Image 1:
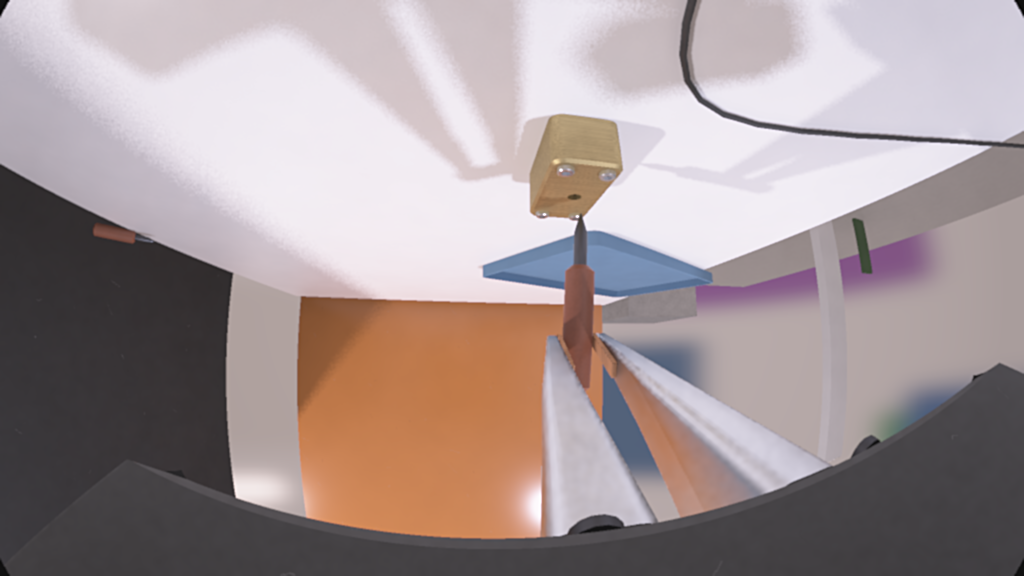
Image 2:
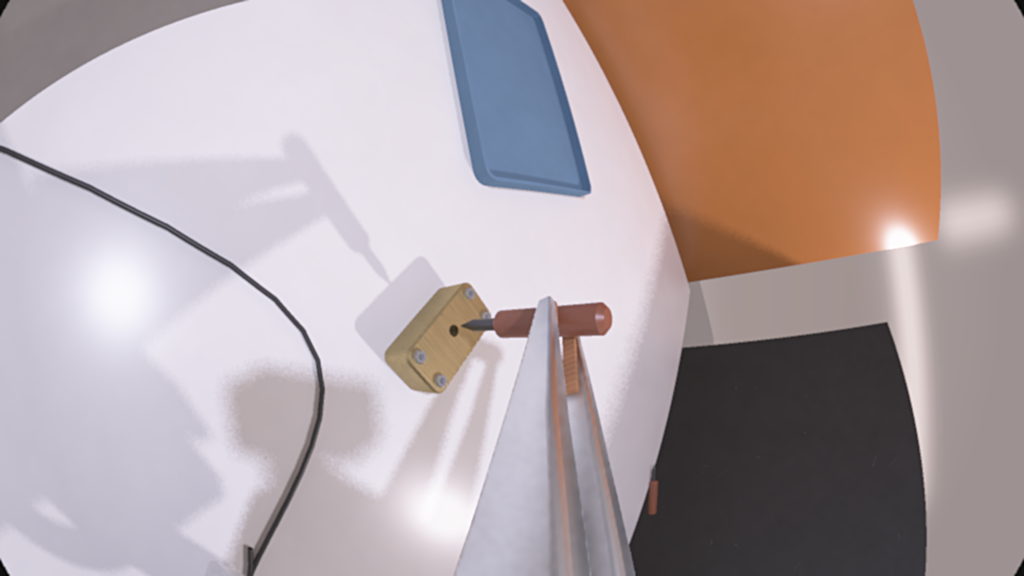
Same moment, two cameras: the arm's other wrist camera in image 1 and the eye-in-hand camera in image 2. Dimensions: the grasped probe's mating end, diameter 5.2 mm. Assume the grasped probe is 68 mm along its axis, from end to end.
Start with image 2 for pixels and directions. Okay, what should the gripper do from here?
Tilt the grasped probe's tail end 2° toward the top of the picture and 2° toward the viewer, pivoting on its tip. Shift the grasped probe 2 mm toward the bottom of the picture and 1 mm away from the viewer. Then slide it straight in.
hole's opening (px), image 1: [574, 197]
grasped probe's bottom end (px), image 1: [580, 213]
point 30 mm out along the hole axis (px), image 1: [577, 271]
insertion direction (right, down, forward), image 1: [0.01, -0.99, 0.17]
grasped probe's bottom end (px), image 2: [461, 325]
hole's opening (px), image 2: [454, 330]
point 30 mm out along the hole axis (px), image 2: [503, 326]
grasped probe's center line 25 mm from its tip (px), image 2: [505, 324]
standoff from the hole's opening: 7 mm
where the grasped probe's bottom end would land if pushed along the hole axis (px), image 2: [451, 326]
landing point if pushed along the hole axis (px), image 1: [580, 197]
